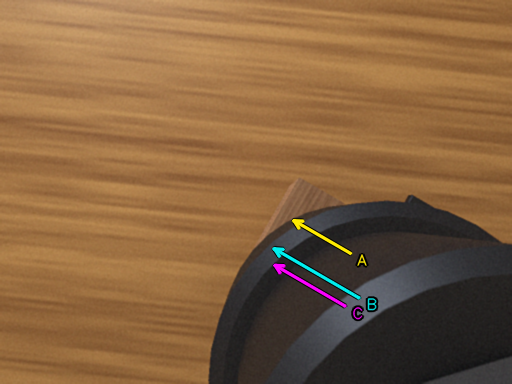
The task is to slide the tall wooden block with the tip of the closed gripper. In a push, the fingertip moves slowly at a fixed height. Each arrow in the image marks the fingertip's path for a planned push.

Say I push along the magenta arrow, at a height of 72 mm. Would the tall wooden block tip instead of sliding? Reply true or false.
true
